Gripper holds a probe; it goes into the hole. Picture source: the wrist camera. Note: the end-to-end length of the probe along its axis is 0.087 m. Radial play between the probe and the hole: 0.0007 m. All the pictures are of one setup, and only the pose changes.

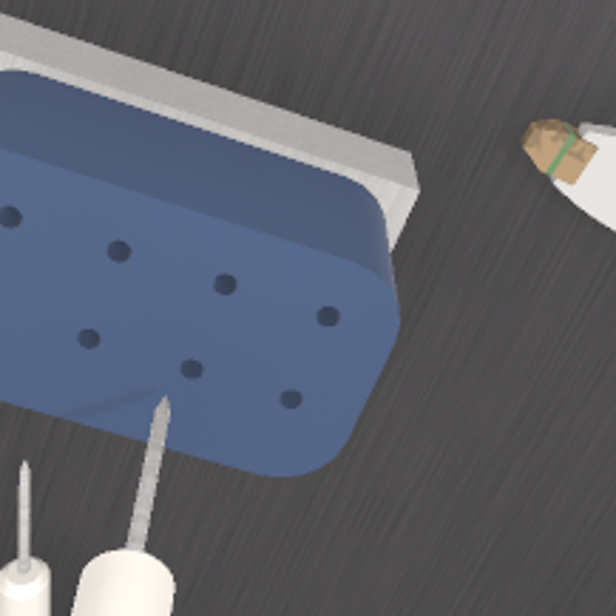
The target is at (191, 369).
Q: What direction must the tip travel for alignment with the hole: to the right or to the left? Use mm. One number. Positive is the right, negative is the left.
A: 3
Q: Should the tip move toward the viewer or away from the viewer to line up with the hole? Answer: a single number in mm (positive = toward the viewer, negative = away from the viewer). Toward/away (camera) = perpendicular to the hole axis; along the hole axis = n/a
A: 4
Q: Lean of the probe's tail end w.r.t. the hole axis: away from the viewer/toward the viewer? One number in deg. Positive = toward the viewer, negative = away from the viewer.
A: 0

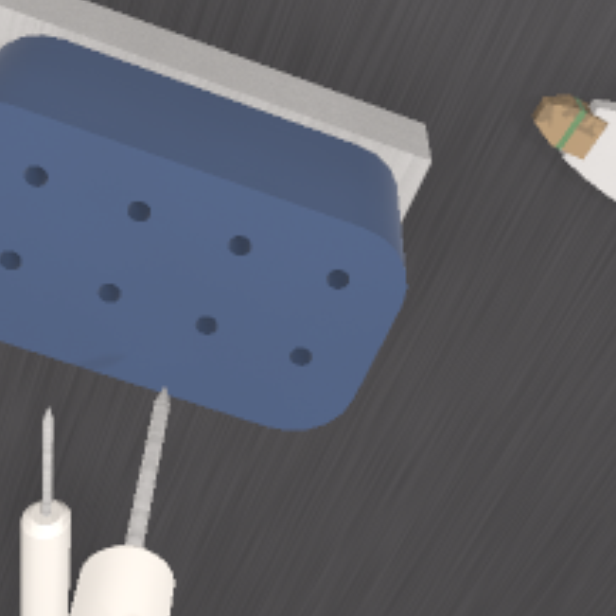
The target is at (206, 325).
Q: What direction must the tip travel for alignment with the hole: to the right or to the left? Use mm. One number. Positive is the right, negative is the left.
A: 4
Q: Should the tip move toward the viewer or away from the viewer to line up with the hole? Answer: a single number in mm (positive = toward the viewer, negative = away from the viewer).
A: 4
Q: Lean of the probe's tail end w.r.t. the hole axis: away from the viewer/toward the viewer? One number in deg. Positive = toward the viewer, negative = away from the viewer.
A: 1

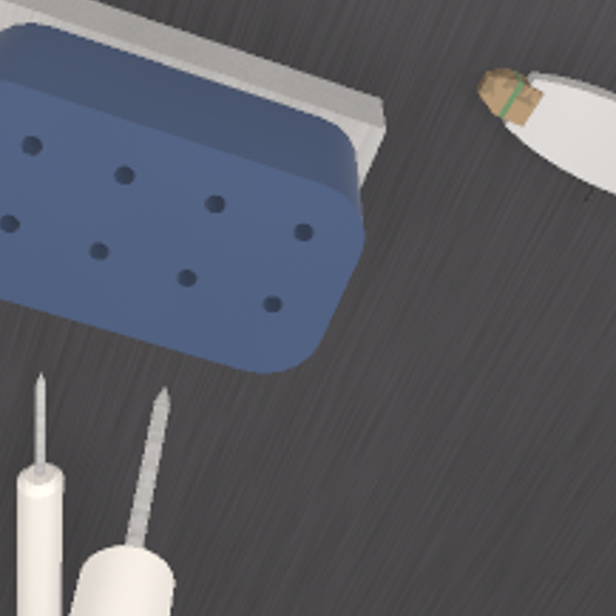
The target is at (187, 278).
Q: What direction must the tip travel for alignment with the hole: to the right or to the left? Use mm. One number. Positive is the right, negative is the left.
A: 0
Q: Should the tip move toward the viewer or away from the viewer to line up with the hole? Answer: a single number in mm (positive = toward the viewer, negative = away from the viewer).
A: 0
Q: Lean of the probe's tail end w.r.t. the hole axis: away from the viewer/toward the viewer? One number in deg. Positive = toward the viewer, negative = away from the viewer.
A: 0

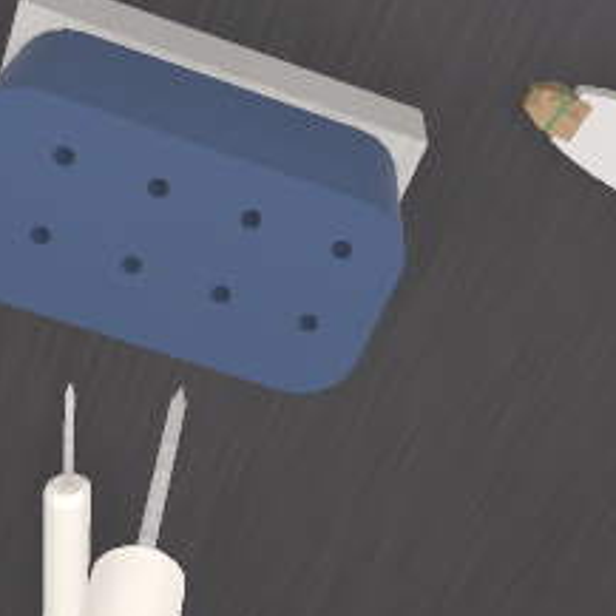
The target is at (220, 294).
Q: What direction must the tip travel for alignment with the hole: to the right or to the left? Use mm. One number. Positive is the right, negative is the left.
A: 3
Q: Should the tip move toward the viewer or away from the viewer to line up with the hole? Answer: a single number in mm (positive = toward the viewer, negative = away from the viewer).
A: 1
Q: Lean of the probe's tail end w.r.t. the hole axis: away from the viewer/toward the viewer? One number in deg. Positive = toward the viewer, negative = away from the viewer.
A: 0

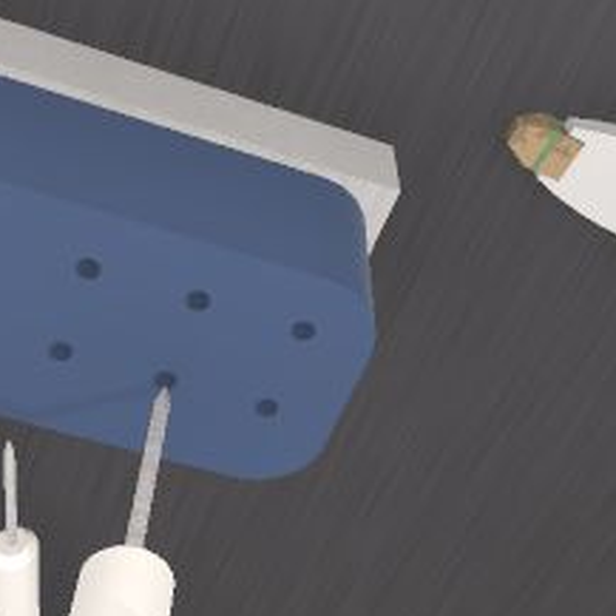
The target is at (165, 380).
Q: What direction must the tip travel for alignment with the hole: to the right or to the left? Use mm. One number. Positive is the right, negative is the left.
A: 0
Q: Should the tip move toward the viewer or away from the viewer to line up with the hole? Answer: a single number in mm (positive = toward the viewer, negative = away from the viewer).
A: 1
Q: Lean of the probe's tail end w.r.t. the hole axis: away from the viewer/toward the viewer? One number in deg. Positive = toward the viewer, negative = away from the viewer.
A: 3

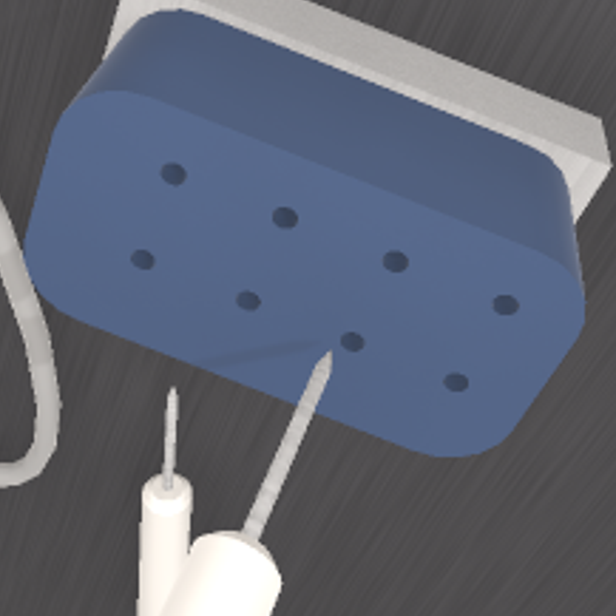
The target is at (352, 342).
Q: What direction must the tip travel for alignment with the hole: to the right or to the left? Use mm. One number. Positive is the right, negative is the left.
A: 3
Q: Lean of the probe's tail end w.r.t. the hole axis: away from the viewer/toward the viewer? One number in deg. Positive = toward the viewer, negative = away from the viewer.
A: -7

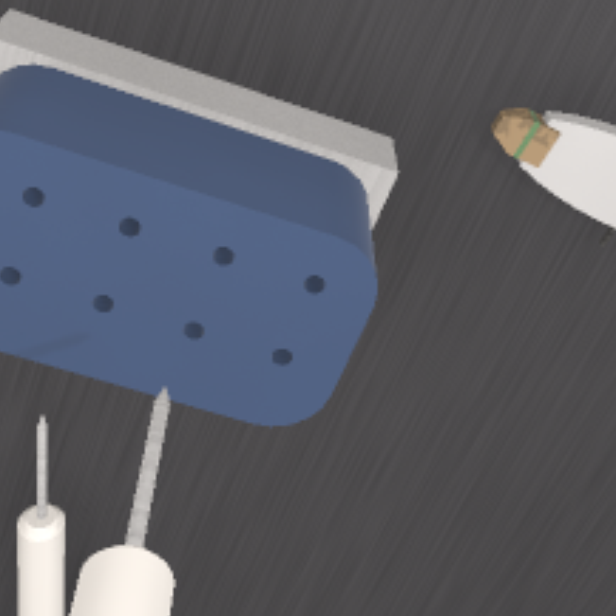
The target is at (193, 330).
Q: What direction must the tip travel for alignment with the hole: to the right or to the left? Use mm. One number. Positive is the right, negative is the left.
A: 3
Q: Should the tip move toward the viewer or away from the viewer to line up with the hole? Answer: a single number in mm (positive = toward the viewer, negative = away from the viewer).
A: -5
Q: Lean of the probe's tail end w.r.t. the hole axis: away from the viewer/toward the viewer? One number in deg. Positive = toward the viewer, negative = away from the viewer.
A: 0

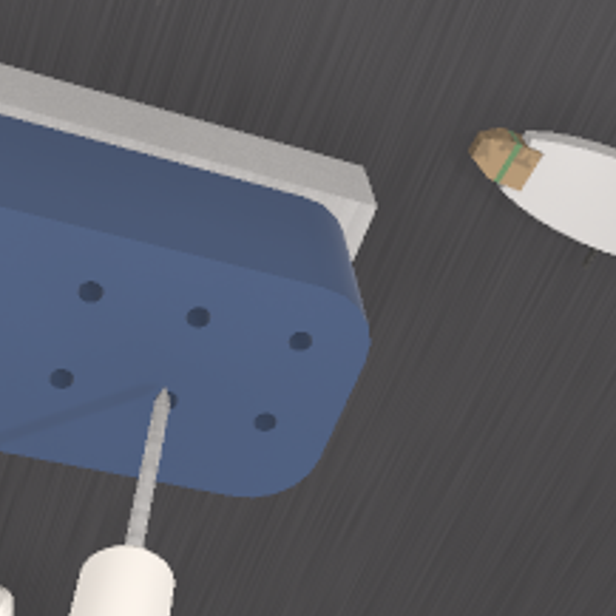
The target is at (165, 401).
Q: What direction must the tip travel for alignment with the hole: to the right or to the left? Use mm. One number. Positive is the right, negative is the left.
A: 0
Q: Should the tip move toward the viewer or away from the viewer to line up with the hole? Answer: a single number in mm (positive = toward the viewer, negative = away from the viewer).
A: -4
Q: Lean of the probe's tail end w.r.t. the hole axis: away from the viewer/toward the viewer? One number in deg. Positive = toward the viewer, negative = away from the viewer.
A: -1
